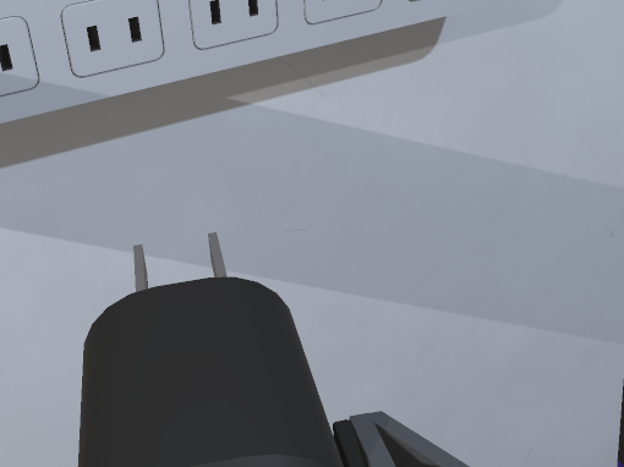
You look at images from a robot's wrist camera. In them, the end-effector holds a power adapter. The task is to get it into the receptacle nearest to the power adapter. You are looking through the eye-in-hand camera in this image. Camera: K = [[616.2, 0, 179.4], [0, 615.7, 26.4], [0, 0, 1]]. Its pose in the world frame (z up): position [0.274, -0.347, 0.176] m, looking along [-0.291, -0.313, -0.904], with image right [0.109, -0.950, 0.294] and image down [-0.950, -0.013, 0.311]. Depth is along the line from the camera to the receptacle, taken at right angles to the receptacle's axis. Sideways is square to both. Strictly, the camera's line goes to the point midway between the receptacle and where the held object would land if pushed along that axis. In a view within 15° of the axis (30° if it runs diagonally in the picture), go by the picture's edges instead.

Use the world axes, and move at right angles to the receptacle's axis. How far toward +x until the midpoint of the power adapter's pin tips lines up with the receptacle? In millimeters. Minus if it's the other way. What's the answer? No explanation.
9.7

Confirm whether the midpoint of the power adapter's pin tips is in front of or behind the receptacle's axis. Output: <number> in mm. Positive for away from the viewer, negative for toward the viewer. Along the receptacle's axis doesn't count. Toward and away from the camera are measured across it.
5.3

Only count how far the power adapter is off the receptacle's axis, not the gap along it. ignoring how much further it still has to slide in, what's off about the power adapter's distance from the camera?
it's too far

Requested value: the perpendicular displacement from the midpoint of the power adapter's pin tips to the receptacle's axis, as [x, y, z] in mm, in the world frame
[9.7, -6.1, 0.0]

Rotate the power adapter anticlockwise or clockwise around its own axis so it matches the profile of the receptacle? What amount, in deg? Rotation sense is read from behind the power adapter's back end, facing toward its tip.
0°

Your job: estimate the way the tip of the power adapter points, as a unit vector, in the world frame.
[0.06, -0.19, -0.98]

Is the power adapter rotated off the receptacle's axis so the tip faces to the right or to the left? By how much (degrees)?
11° right

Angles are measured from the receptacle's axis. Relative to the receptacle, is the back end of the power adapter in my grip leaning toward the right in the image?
No

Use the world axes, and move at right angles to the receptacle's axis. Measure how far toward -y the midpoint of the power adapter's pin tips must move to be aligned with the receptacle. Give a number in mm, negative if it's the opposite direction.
6.1

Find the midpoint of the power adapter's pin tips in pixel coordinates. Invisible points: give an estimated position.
[177, 251]

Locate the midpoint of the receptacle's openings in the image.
[114, 34]

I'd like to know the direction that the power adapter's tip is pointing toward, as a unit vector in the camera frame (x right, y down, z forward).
[-0.10, -0.36, 0.93]

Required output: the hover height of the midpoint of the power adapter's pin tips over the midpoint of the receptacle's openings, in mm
88.0

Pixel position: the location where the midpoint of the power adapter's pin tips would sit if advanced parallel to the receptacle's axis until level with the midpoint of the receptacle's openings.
[92, 64]

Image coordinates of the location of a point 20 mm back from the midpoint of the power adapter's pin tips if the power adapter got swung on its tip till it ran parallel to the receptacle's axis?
[217, 342]
